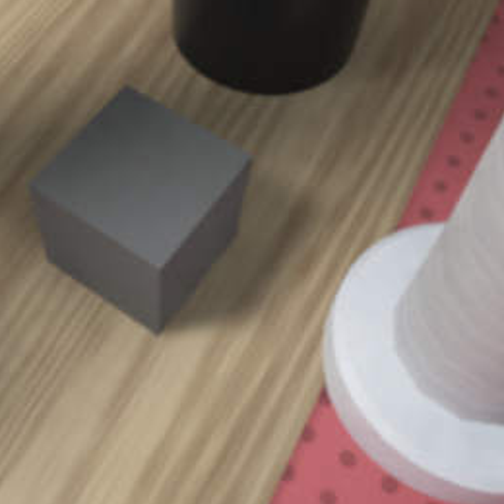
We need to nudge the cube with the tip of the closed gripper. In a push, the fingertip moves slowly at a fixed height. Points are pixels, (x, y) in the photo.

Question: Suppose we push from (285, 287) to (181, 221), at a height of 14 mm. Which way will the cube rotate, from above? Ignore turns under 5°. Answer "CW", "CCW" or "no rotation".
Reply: CCW
